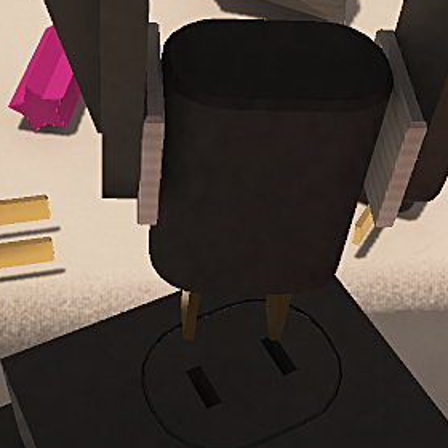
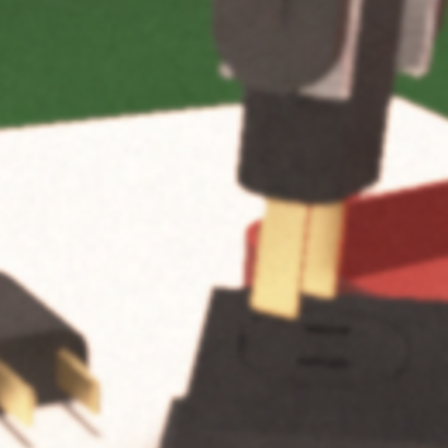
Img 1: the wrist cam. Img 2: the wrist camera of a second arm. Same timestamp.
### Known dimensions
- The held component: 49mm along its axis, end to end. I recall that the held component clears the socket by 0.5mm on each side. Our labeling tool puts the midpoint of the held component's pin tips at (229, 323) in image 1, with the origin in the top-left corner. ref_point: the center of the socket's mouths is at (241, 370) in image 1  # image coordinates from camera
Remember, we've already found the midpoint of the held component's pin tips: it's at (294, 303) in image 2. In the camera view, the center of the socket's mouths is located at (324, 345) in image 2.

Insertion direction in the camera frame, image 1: [0.01, 0.70, 0.71]

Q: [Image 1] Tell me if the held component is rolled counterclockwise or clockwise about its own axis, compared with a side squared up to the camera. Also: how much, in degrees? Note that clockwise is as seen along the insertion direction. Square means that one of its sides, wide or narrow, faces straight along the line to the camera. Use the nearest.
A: Counterclockwise, 14°
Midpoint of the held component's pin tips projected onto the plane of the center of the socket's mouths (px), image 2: (292, 343)
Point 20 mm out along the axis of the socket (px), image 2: (332, 208)
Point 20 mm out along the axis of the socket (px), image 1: (245, 285)
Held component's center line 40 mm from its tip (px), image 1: (267, 121)
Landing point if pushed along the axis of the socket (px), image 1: (229, 347)

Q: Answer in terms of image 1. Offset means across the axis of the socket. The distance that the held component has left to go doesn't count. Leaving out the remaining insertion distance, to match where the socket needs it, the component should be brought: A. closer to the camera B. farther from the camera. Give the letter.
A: A

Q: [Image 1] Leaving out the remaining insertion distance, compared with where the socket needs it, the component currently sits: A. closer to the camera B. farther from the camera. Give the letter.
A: B

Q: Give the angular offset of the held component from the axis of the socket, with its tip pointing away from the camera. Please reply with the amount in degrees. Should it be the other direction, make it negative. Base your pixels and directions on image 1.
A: 1

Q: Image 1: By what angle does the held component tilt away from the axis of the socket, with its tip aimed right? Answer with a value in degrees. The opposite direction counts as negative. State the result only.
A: -5

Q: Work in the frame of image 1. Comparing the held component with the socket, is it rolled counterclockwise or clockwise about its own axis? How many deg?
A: Clockwise, 22°

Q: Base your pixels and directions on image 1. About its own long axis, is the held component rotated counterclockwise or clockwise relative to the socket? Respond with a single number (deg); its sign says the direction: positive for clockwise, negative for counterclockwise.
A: 22
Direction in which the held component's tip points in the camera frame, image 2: [-0.11, 0.91, 0.40]
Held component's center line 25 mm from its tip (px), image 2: (315, 124)
